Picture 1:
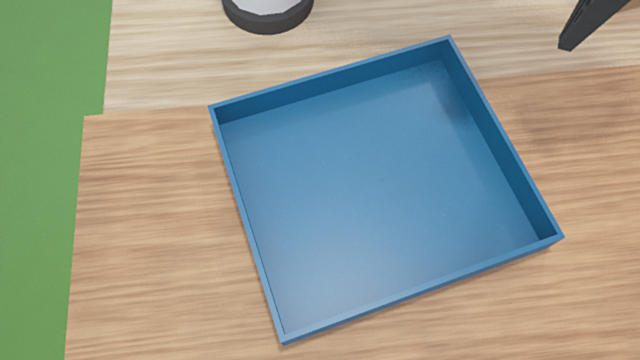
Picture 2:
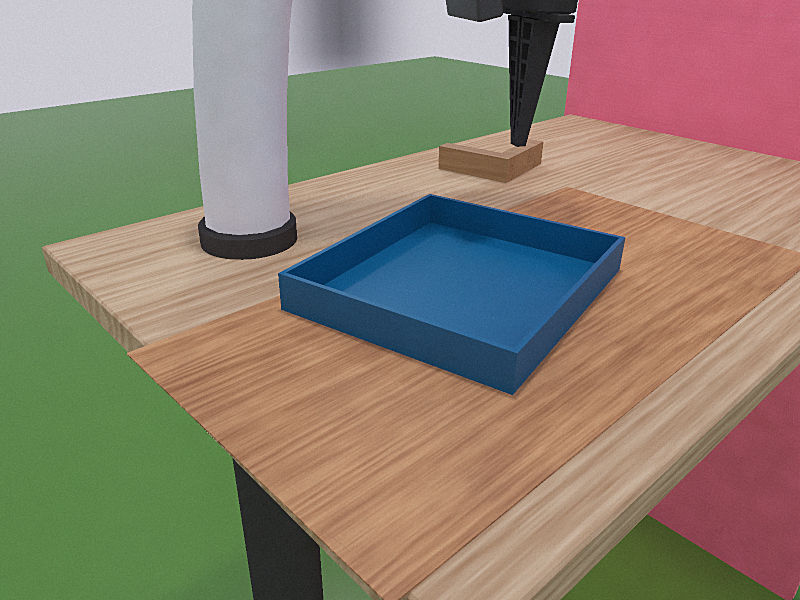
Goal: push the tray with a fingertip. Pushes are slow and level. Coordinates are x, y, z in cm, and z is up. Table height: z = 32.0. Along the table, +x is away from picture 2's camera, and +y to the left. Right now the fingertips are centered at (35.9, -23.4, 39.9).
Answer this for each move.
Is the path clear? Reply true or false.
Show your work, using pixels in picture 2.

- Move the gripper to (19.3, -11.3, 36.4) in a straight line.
Path of the gripper's tip: (518, 145) to (387, 249)
Height above the table: 7.9 cm to 4.4 cm
Nothing is in the way.
Answer: true
